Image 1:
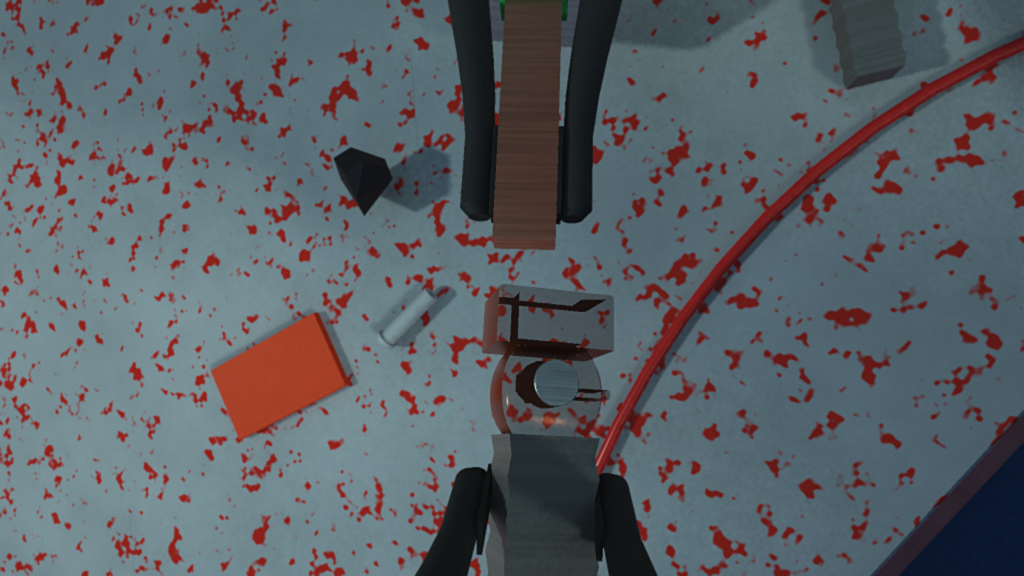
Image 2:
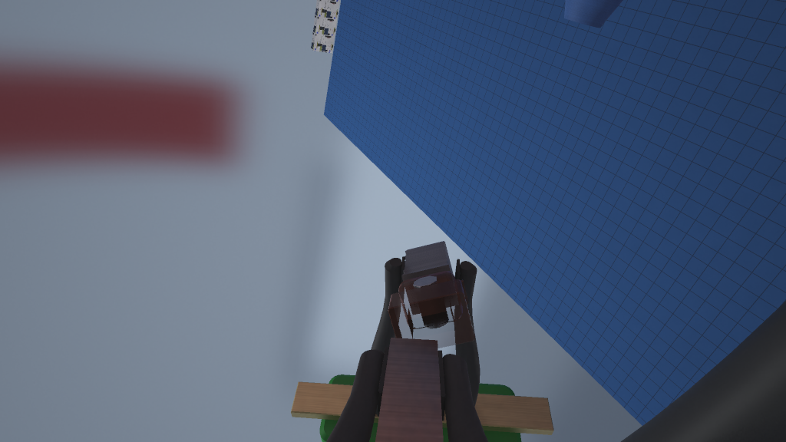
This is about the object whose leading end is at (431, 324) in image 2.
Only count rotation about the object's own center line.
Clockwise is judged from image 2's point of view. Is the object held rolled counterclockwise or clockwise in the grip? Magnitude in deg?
Counterclockwise, 17°
